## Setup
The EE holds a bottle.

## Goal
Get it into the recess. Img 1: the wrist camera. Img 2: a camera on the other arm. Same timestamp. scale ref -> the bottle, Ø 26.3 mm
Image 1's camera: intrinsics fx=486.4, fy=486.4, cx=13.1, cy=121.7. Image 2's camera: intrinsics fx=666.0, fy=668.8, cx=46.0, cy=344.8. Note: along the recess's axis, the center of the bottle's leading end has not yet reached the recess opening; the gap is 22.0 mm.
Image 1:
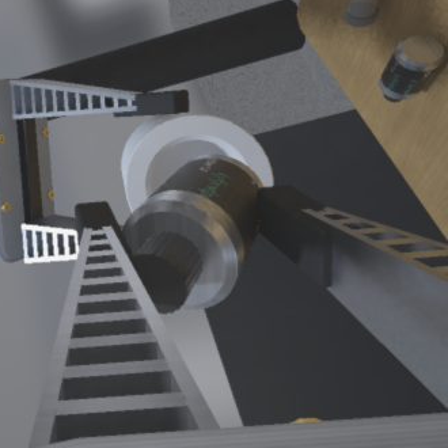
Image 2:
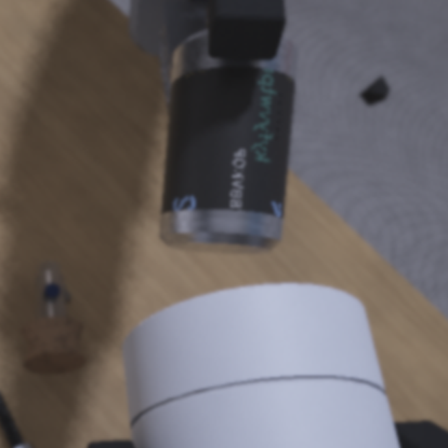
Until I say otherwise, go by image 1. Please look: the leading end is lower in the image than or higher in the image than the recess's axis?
higher

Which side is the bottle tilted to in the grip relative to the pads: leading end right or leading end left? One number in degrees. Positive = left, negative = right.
-34

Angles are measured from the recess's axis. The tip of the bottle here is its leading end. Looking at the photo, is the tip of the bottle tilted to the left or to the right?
To the right.

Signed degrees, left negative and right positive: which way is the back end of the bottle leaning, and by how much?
-24°

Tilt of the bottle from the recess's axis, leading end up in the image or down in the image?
up
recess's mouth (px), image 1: (197, 185)
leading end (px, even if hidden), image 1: (218, 195)
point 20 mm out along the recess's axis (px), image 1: (209, 196)
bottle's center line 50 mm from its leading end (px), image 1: (163, 271)
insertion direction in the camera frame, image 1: [0.19, -0.04, 0.98]
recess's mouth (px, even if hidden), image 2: (238, 336)
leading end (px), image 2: (218, 248)
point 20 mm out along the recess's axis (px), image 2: (223, 251)
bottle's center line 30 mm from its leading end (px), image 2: (229, 110)
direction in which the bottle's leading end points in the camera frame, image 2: [-0.07, 1.00, 0.06]
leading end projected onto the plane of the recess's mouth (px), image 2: (233, 340)
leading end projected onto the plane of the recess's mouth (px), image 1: (204, 183)
